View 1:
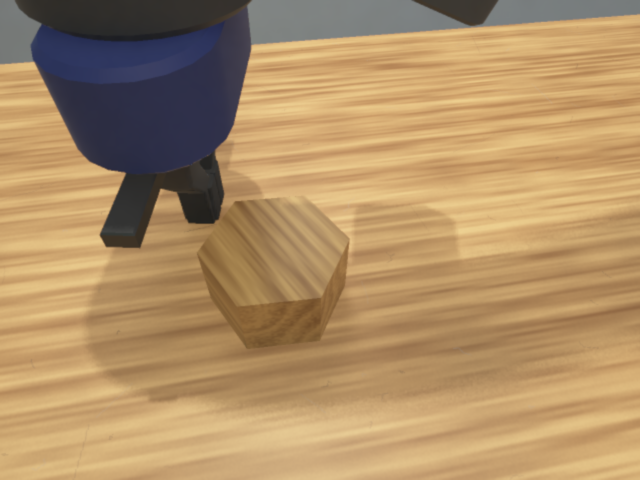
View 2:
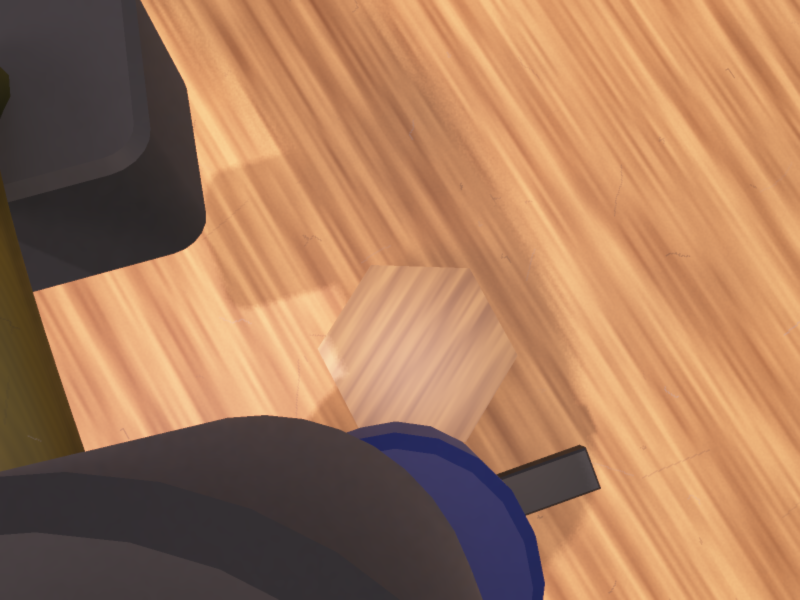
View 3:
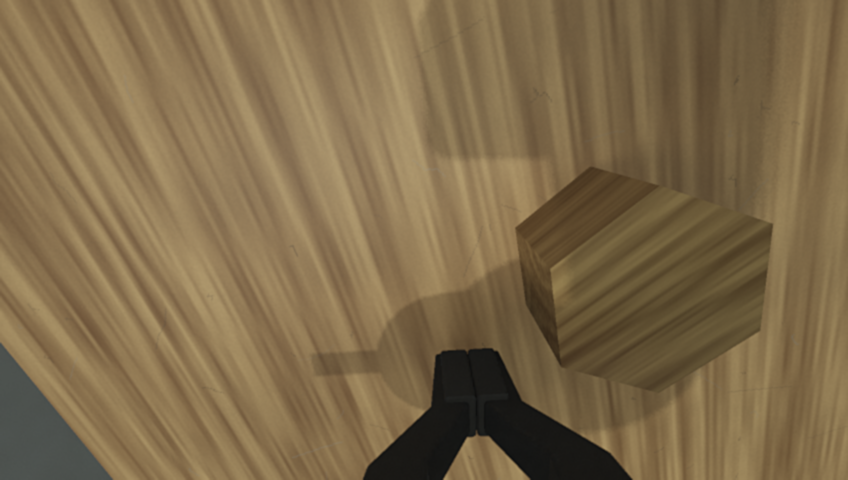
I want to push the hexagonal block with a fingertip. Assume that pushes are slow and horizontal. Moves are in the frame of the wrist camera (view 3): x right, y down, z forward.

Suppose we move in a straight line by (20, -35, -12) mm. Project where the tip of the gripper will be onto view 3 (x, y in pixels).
(540, 263)

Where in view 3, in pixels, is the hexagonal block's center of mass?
(622, 273)

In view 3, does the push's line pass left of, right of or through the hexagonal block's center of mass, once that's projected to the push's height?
Left of it

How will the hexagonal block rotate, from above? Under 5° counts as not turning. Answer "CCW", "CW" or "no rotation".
CW
